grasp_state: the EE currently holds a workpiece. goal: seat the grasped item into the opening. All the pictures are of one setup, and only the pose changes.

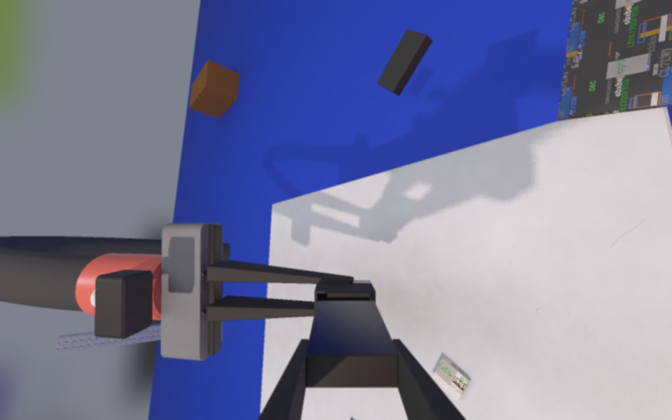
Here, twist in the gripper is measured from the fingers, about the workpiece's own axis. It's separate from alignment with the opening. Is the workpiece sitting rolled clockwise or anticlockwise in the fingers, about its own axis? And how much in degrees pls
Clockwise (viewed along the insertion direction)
0.0°
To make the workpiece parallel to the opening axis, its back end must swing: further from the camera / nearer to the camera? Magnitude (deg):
0.0°
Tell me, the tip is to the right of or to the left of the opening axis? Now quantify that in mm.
0.0 mm
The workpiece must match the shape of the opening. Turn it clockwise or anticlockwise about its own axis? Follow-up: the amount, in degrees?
0.0°
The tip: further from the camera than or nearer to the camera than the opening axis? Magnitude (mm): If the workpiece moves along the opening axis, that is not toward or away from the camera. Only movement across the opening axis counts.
0.0 mm
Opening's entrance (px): (345, 304)
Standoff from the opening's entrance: 13.8 mm

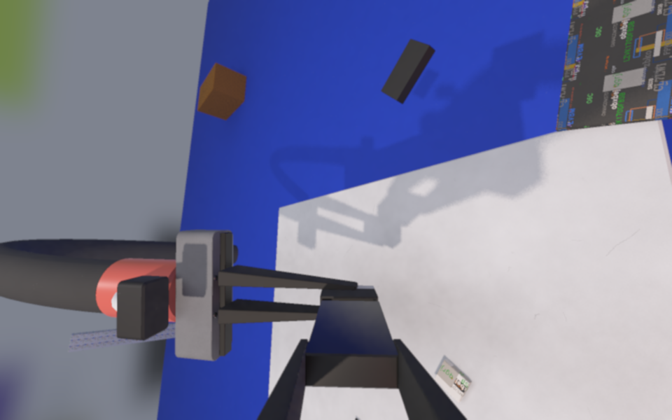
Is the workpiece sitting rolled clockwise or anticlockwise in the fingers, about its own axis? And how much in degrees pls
0.0°
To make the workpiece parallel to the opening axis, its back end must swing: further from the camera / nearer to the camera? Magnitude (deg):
Further, 0.1°
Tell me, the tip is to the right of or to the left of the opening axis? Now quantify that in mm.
Right, 0.8 mm
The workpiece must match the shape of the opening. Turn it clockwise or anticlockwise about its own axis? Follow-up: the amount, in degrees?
0.0°
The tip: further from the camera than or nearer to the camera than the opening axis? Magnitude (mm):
Nearer, 7.4 mm
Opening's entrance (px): (349, 309)
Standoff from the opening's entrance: 25.0 mm

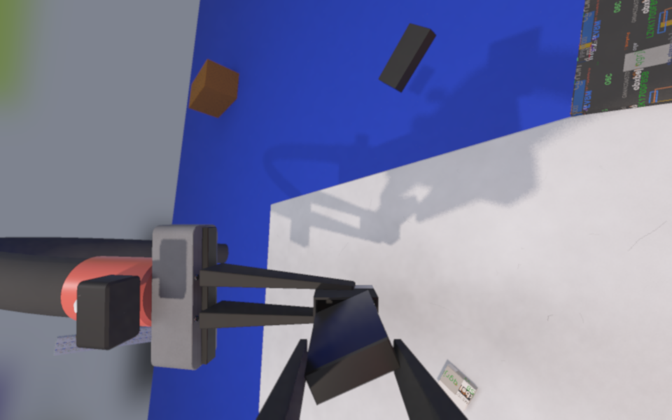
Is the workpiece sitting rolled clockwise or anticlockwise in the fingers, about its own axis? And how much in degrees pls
Anticlockwise, 23.9°
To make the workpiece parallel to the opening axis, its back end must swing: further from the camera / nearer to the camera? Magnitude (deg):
0.0°
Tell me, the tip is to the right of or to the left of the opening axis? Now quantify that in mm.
Right, 0.1 mm
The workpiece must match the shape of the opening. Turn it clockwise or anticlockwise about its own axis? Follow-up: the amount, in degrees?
Clockwise, 23.9°
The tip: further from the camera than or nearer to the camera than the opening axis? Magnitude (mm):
Nearer, 0.9 mm
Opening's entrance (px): (345, 311)
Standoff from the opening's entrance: 0.6 mm

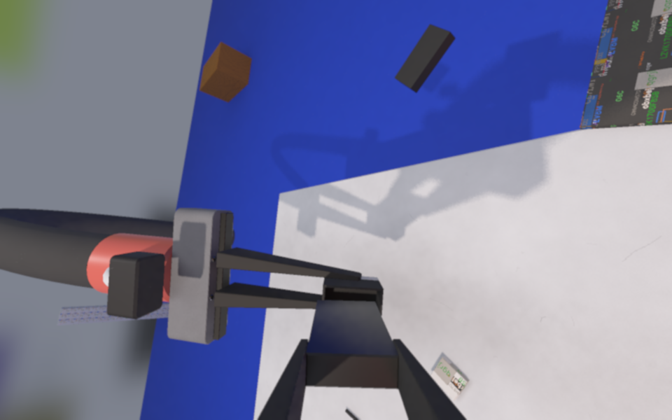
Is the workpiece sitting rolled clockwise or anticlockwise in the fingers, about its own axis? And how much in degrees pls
Clockwise, 1.7°
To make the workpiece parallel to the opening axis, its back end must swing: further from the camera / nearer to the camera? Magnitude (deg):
Further, 1.6°
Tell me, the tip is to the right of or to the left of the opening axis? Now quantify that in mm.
Left, 5.7 mm
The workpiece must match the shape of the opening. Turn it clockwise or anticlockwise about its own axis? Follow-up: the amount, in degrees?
Clockwise, 2.0°
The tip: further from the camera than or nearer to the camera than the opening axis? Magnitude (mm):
Further, 1.7 mm
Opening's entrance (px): (352, 300)
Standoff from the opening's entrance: 15.6 mm
